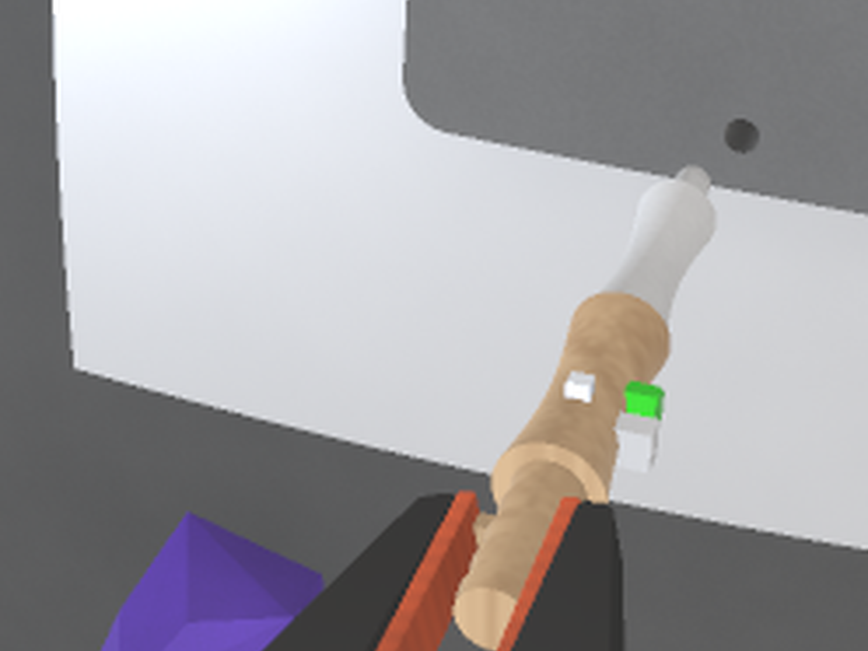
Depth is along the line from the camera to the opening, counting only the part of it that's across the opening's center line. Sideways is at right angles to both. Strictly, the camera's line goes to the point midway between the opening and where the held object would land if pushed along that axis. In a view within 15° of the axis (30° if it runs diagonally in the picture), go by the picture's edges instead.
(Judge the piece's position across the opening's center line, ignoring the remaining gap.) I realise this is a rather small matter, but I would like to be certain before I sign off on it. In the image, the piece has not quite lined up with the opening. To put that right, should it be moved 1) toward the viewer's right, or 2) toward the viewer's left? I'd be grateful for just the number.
1
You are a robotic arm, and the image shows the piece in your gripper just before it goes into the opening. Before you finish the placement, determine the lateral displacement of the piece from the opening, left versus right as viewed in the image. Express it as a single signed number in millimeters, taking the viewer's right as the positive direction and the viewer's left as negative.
-2.8 mm
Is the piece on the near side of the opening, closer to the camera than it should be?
Yes
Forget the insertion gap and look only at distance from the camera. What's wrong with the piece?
Too close to the camera.
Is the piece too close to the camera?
Yes.
